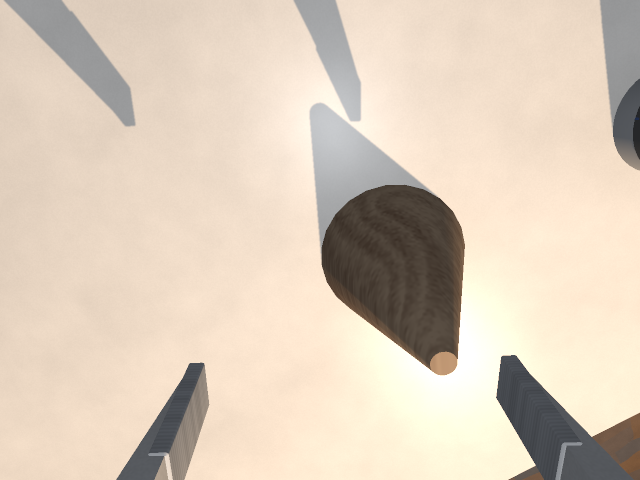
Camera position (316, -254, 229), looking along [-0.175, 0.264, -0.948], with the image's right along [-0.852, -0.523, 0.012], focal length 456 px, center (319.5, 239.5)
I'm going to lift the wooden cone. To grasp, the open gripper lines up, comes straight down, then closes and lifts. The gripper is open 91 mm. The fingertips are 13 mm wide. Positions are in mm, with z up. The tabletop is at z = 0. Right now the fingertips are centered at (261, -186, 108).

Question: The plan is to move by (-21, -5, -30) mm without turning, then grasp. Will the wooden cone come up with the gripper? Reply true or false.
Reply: true

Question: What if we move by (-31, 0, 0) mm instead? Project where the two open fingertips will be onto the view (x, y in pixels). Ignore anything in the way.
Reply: (293, 426) and (573, 419)

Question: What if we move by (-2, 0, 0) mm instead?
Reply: (213, 387) and (503, 380)

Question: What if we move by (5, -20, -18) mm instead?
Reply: (233, 301) and (502, 294)

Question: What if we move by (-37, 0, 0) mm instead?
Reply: (309, 433) and (586, 426)

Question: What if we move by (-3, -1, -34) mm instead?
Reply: (234, 330) and (472, 325)

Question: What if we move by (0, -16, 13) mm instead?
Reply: (223, 370) and (550, 362)
